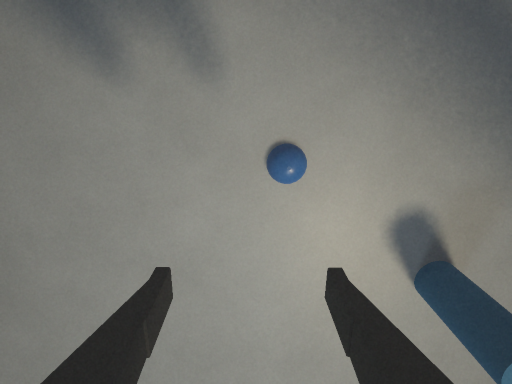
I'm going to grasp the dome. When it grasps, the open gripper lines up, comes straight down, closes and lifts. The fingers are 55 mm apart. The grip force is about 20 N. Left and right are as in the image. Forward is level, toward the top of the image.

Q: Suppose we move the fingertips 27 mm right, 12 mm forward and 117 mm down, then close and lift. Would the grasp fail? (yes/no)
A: yes
